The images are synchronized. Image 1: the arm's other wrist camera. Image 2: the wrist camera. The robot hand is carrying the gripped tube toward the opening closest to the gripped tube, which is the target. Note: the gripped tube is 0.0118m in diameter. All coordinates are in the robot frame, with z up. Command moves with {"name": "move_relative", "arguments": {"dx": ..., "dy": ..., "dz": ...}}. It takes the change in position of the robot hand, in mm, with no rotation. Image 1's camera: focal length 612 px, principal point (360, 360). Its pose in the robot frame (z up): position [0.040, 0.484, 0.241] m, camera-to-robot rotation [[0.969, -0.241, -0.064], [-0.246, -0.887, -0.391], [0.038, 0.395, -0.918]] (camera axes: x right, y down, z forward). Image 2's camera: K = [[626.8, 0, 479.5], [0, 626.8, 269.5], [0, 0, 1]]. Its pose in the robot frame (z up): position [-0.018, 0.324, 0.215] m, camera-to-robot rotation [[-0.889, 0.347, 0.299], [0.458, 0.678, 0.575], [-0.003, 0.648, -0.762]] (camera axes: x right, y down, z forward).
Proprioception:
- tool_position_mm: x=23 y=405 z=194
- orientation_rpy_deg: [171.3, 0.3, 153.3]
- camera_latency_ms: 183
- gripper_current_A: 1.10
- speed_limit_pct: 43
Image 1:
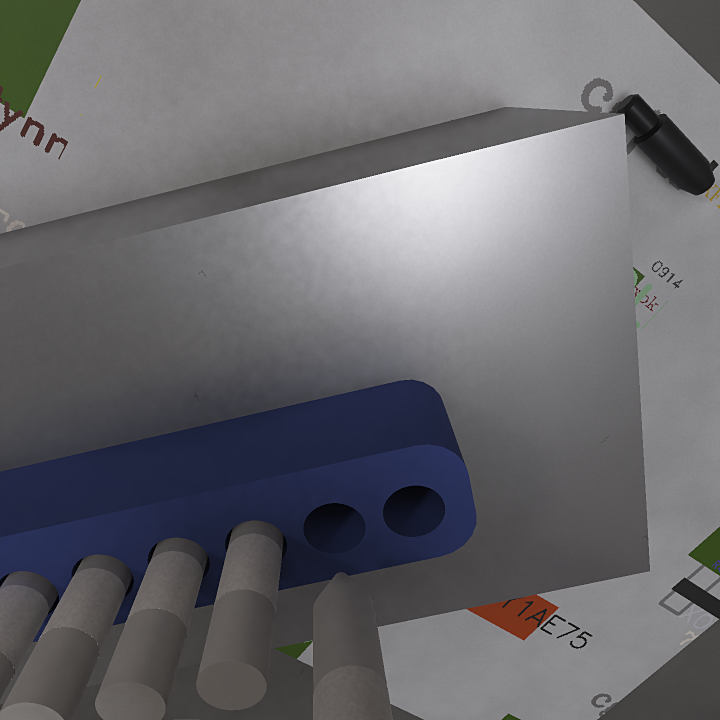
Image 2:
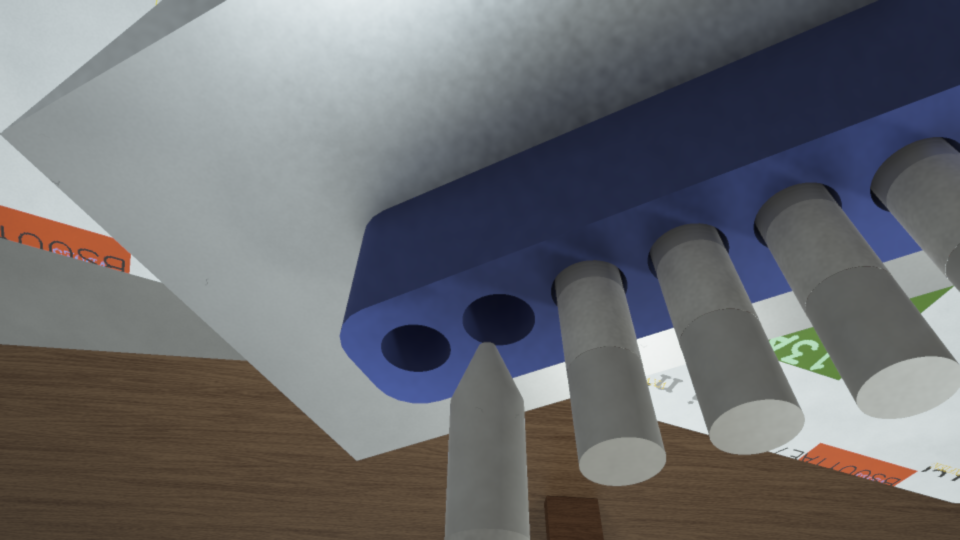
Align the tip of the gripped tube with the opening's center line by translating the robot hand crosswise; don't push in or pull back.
{"name": "move_relative", "arguments": {"dx": 0, "dy": 5, "dz": 0}}
